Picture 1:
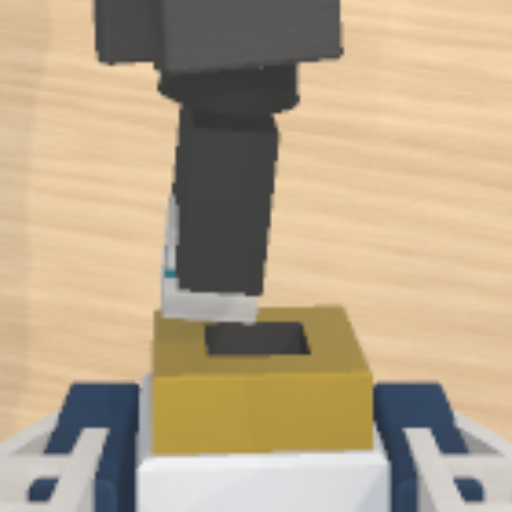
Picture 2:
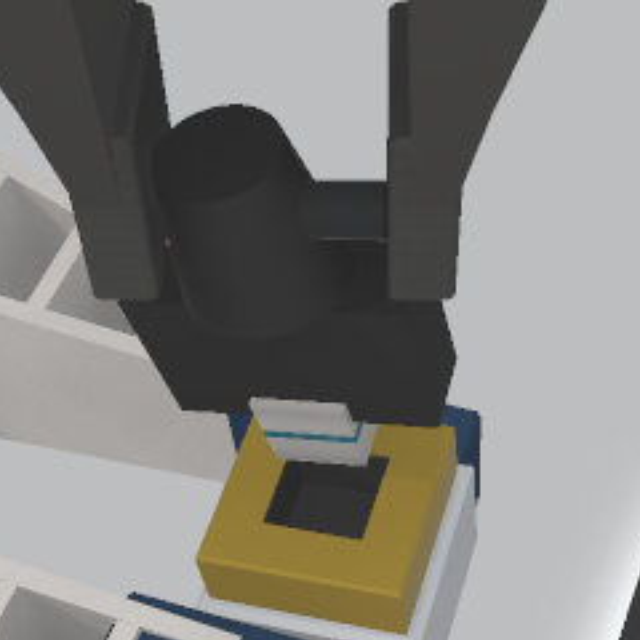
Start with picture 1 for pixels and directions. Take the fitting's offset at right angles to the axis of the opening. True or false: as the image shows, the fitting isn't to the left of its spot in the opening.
False

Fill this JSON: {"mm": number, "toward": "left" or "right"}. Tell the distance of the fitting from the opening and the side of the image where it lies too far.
{"mm": 5, "toward": "left"}

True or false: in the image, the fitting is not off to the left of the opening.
False

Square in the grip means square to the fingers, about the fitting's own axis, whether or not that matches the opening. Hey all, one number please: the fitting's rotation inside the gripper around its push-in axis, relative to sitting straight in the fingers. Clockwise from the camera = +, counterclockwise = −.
14°

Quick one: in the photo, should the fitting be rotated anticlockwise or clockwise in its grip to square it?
It should be rotated anticlockwise in its grip.

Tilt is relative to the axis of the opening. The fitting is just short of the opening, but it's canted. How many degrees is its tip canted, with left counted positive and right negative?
+6°

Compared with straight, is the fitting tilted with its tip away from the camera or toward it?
It's tilted with its tip away from the camera.

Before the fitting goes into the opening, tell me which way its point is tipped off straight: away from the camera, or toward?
Away
